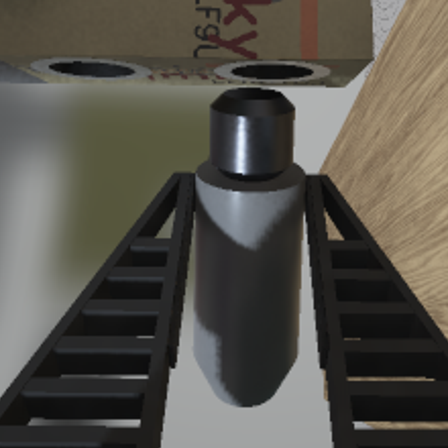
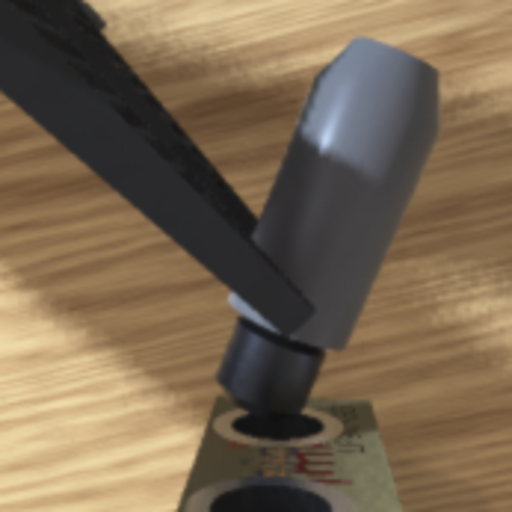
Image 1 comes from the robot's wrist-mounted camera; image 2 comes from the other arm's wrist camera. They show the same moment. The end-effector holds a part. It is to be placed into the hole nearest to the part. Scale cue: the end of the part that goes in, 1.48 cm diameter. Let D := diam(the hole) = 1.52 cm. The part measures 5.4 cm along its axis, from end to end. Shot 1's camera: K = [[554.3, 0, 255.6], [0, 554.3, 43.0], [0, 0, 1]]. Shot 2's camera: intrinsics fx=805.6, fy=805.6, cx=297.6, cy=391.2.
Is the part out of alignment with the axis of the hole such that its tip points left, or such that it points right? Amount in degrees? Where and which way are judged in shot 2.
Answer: 20.5° left
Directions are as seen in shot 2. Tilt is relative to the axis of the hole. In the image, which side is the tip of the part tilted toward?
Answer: Left
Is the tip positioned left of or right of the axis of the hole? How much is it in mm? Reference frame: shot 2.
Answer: 3.8 mm left
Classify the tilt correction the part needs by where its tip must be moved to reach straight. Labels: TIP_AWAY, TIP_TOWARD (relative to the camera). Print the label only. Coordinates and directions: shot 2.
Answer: TIP_TOWARD
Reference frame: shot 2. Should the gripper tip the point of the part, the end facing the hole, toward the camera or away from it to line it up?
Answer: Toward the camera
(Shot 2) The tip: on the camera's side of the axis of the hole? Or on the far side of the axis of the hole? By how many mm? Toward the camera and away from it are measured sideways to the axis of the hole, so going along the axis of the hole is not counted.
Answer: 3.3 mm to the camera's side
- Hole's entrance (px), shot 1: x=272, y=72
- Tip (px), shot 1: x=253, y=93
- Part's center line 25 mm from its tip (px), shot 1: x=249, y=230
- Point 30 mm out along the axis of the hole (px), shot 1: x=271, y=246
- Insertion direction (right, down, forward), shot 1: [0.01, -0.97, 0.23]
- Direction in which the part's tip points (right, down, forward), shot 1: [0.03, -0.99, -0.12]
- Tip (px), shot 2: x=254, y=403
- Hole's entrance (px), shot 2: x=278, y=425
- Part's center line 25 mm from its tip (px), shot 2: x=316, y=254
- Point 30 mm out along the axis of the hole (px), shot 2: x=282, y=237
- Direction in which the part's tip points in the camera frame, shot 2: [-0.38, 0.89, 0.27]
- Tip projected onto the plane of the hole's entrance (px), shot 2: x=254, y=431
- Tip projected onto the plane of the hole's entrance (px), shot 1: x=253, y=68
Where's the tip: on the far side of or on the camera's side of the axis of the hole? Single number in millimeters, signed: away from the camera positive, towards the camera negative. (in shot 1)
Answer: -3.7
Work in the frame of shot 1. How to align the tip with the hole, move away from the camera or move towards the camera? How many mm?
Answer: 3.7 mm away
